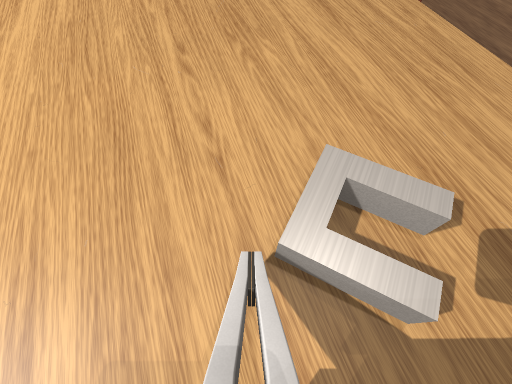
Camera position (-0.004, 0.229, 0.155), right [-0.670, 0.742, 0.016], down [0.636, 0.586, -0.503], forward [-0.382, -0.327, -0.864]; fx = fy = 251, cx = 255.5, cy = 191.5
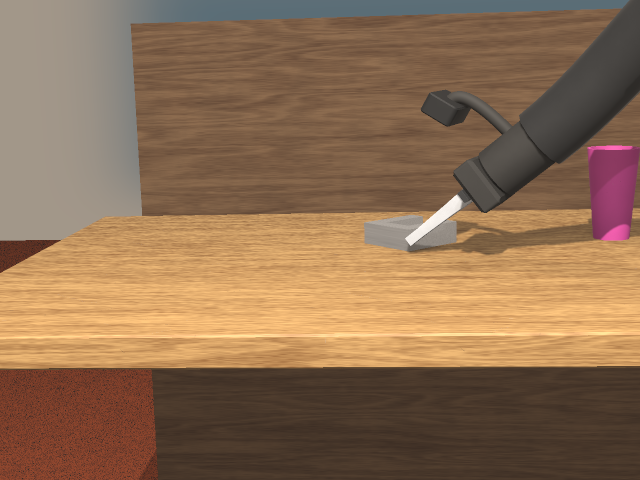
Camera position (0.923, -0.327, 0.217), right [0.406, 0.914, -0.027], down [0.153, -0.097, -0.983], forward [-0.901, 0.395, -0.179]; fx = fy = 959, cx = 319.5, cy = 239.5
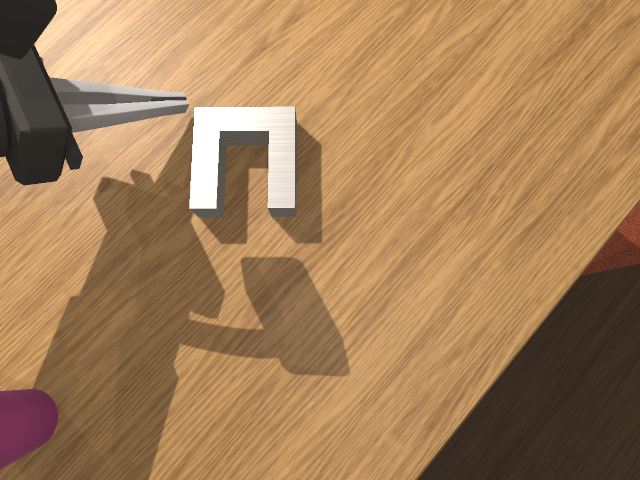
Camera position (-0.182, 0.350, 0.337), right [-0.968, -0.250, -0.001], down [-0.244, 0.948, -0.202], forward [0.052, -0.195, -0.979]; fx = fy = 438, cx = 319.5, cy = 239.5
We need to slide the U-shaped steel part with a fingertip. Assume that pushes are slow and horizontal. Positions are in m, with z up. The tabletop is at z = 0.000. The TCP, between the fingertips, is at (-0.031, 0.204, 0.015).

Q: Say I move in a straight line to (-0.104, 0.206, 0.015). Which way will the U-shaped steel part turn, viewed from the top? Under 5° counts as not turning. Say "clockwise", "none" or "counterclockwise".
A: clockwise

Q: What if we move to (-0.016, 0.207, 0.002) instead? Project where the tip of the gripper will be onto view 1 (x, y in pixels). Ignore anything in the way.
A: (237, 287)
